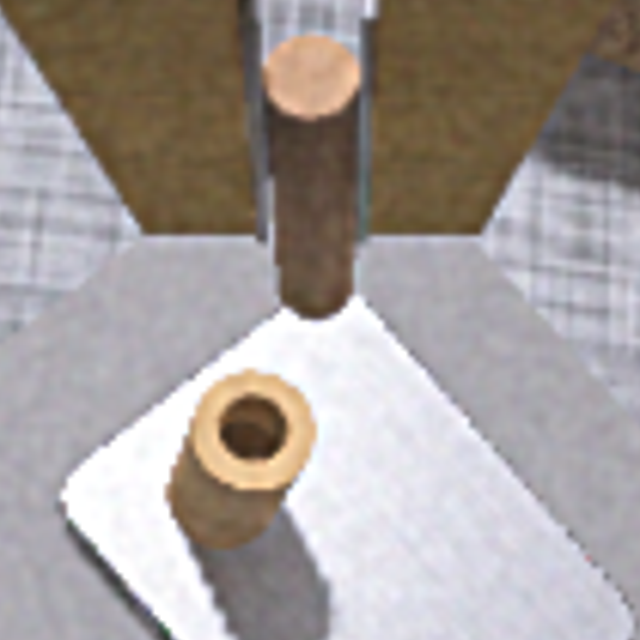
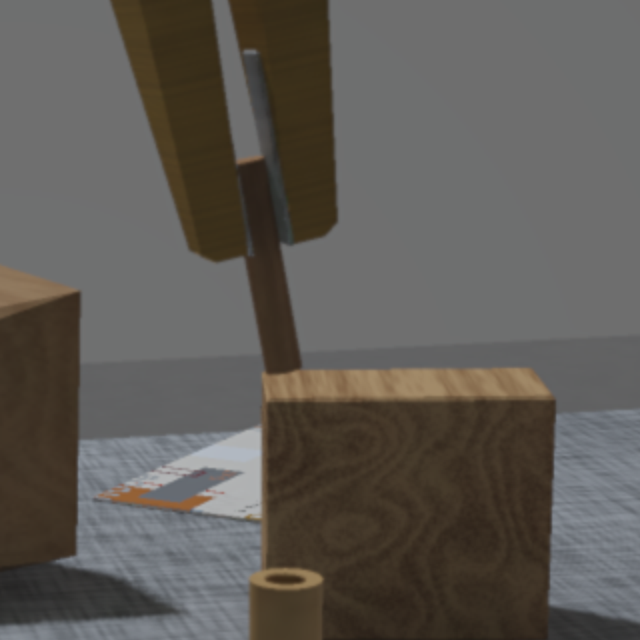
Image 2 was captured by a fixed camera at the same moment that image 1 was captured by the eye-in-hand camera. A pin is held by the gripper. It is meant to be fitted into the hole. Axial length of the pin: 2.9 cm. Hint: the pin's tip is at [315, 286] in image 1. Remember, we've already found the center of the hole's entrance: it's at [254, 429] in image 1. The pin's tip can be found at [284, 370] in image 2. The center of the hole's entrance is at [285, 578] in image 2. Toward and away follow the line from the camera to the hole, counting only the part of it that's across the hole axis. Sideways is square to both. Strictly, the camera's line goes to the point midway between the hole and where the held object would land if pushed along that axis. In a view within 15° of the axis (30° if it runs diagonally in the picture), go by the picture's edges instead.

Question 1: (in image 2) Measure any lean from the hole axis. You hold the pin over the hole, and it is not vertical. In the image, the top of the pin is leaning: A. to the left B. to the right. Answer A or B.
A

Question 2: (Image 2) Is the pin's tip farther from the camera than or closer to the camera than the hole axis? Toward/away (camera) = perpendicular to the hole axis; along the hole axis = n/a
Farther

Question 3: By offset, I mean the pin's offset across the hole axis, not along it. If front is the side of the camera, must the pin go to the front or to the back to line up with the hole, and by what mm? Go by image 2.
To the front, 1.3 mm.
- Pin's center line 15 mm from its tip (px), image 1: [313, 187]
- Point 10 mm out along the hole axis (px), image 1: [272, 391]
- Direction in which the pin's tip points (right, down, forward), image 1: [0.00, 0.20, 0.98]
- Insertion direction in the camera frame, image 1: [-0.18, 0.16, 0.97]
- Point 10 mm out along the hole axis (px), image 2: [286, 508]
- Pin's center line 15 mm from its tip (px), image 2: [264, 261]
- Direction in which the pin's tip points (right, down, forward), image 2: [0.21, 0.95, 0.24]
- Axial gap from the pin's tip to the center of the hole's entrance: 28.8 mm
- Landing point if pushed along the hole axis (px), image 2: [282, 576]
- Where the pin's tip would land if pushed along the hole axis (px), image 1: [254, 413]
